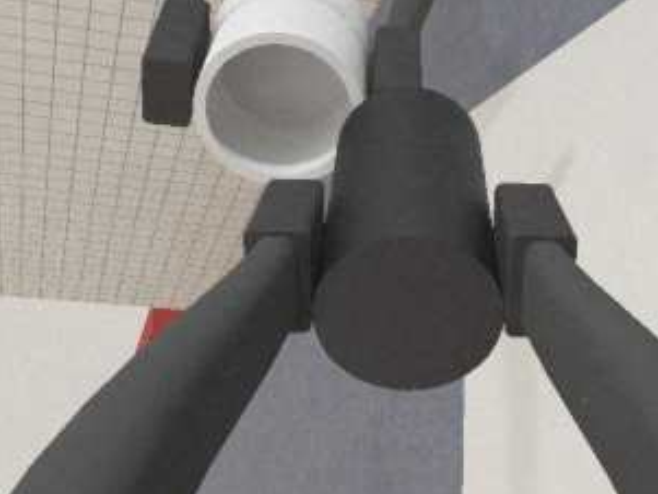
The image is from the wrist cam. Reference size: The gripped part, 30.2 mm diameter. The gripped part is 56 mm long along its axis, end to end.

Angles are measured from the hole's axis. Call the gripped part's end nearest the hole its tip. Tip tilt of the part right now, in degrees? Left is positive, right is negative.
-2°
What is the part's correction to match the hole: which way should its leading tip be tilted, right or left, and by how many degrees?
Left, 2 degrees
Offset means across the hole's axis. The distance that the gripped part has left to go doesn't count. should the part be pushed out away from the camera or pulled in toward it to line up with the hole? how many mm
pulled in toward the camera, 6 mm
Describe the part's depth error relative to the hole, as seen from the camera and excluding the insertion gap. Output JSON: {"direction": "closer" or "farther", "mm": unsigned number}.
{"direction": "farther", "mm": 6}
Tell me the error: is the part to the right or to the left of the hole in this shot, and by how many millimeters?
To the right, 28 millimeters
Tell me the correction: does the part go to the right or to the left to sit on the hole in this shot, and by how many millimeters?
To the left, 28 millimeters
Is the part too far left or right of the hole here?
right
